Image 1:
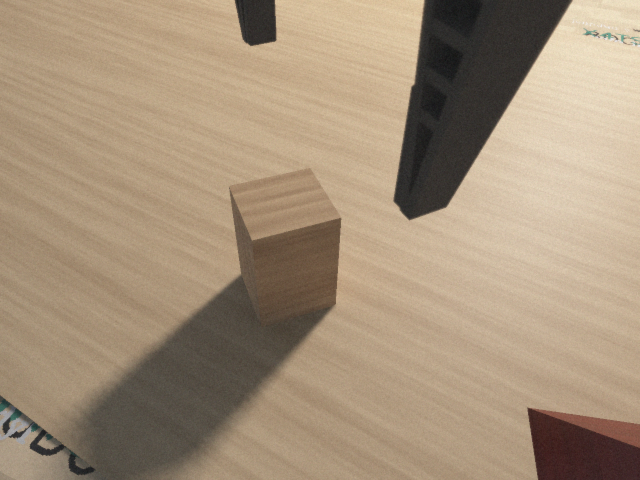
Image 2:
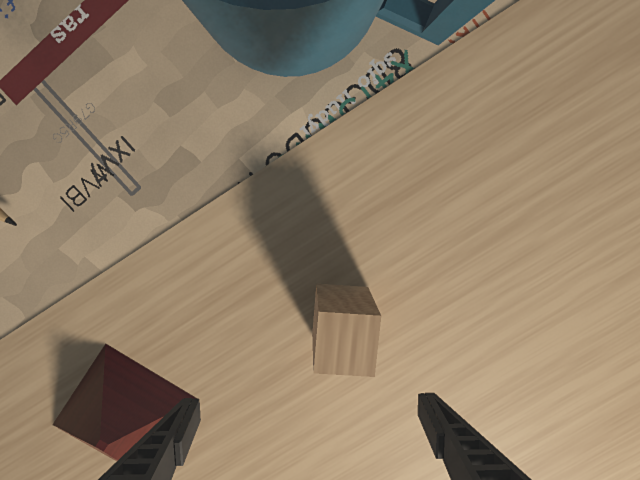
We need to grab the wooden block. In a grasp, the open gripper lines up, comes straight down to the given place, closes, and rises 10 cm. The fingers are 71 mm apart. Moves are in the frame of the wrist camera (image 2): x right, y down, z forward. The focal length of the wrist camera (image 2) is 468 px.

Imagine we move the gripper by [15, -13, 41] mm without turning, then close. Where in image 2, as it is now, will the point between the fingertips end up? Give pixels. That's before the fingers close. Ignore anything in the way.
[347, 339]

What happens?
It's held firmly, and lifts cleanly.

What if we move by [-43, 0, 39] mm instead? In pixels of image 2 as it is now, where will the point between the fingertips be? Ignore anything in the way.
[207, 372]

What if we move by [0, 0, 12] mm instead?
[310, 394]

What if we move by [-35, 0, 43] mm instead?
[227, 369]

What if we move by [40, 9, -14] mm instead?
[441, 452]

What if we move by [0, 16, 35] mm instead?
[311, 416]

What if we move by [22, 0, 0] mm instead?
[377, 406]

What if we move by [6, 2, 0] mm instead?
[327, 411]
